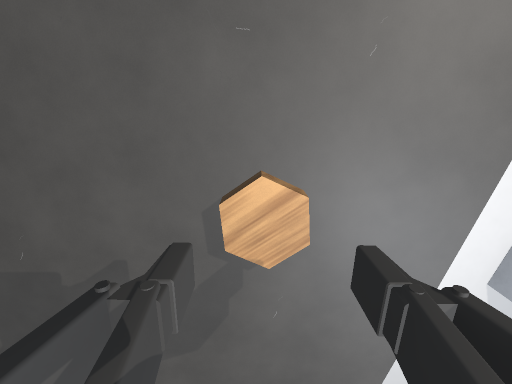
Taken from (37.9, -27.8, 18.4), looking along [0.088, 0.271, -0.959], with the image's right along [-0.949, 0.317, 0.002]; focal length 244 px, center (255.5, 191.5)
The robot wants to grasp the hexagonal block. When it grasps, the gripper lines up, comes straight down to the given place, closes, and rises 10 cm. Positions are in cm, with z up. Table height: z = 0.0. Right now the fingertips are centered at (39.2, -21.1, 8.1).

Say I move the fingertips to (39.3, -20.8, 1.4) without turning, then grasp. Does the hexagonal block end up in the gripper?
Yes.

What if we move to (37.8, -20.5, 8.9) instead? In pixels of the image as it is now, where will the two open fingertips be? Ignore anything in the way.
(223, 276) and (393, 278)

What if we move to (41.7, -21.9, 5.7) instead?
(157, 241) and (290, 243)
